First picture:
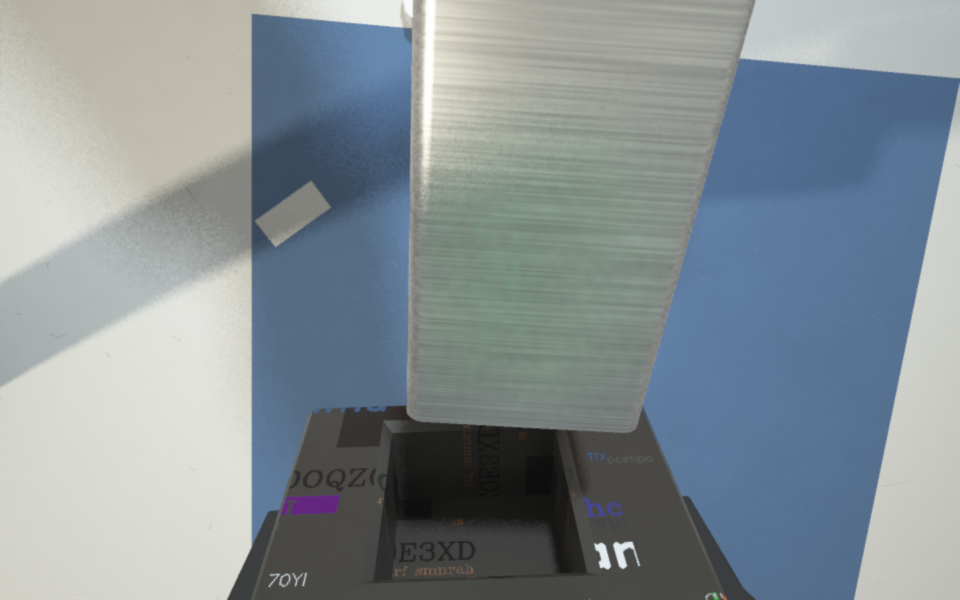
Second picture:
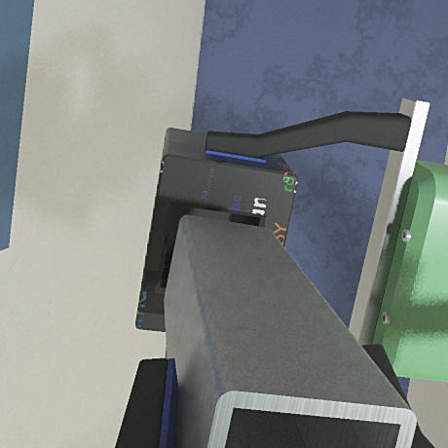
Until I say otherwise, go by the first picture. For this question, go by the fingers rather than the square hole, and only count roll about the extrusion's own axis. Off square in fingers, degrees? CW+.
+15°
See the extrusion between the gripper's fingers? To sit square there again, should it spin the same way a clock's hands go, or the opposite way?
It should spin the opposite way to a clock's hands, by 15°.
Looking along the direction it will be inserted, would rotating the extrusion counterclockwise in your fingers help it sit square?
Yes
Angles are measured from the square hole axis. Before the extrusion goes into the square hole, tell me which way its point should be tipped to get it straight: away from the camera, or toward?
Toward
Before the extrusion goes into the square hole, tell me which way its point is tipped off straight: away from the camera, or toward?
Away
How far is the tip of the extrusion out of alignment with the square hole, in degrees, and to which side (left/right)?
5 degrees, left
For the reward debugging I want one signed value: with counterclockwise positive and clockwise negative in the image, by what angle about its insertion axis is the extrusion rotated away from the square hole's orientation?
-2°
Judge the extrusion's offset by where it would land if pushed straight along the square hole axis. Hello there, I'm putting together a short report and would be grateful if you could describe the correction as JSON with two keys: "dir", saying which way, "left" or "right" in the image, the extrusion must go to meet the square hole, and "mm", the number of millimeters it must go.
{"dir": "left", "mm": 6.3}
